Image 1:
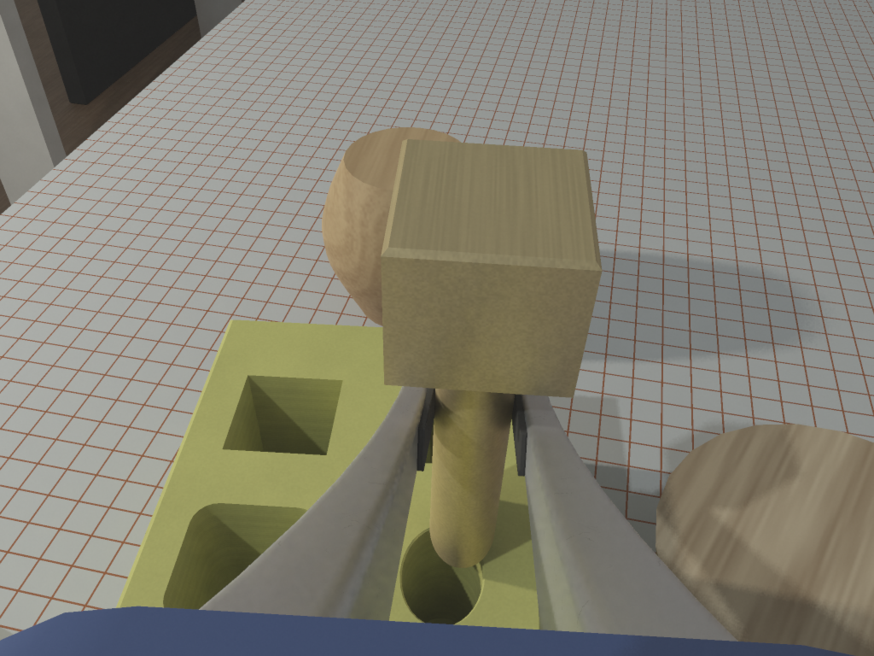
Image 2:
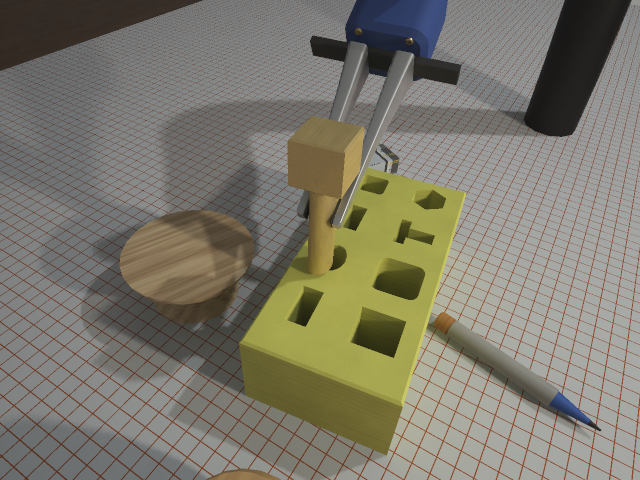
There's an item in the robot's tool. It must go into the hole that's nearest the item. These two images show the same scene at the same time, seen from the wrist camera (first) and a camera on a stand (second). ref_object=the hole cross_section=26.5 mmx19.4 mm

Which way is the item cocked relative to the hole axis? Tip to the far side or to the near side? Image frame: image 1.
Far side
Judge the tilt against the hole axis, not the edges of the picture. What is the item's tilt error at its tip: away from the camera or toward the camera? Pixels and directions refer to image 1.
The tip is off by 2° away from the camera.
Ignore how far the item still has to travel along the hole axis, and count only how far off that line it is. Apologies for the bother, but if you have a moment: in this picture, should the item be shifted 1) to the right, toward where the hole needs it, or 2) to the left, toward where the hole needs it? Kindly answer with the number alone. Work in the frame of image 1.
2
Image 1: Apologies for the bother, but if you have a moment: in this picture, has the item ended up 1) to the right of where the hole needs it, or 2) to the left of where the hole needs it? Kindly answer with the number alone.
1
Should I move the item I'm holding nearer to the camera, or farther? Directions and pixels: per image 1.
I should move it nearer.
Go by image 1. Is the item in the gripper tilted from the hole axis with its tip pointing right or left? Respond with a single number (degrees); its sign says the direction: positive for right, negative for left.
-1
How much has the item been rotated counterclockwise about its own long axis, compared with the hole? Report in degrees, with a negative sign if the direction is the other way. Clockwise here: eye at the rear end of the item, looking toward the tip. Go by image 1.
0
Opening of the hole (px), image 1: [442, 573]
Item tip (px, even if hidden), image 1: [462, 527]
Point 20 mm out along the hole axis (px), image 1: [443, 524]
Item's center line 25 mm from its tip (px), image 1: [467, 467]
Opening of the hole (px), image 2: [331, 256]
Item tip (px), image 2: [320, 264]
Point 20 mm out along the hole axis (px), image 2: [333, 235]
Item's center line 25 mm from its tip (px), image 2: [321, 236]
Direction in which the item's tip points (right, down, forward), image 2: [-0.03, 0.77, 0.64]
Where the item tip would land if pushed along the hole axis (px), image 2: [320, 266]
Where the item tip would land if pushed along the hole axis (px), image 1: [461, 531]
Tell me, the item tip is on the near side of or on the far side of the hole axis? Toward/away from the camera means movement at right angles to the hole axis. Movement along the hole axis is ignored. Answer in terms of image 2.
Near side
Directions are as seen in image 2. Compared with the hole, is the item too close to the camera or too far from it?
Too close
